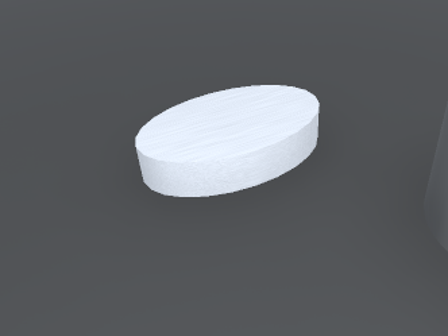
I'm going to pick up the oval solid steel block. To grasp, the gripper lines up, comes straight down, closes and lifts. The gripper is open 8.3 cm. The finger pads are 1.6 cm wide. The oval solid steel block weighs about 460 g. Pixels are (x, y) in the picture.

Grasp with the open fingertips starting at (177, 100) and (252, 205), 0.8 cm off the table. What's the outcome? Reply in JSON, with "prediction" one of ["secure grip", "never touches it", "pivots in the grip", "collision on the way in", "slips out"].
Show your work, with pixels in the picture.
Way in: clear.
The fingers overlap it by 1.1 cm from their tips.
Width at the pads: 4.7 cm
Once gripped, the pads press on it about 5° from head-on.
Weight: about 460 g
Center of mass: (232, 137), 1.1 cm horizontally from the middle of where it's gripped
The pads can hold that.
Answer: {"prediction": "secure grip"}
